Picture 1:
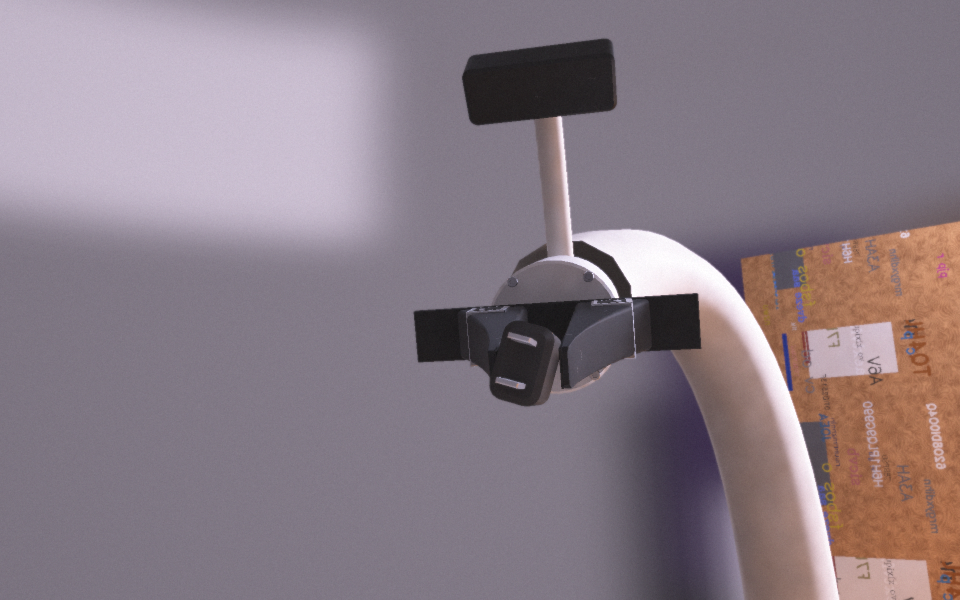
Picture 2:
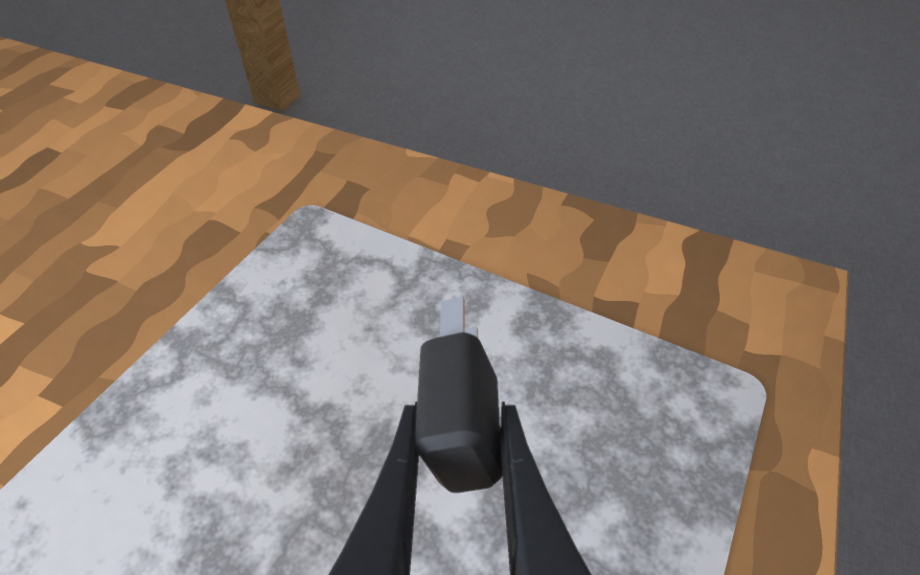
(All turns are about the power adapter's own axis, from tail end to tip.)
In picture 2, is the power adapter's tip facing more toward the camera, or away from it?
Away
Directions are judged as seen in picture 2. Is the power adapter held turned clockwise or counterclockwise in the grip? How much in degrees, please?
18° counterclockwise
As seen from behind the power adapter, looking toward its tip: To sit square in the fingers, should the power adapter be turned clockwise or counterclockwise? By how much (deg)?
18° clockwise
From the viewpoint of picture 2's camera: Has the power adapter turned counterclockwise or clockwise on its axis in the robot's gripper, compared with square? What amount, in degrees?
18° counterclockwise
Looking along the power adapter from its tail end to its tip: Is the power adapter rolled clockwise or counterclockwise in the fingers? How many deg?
18° counterclockwise
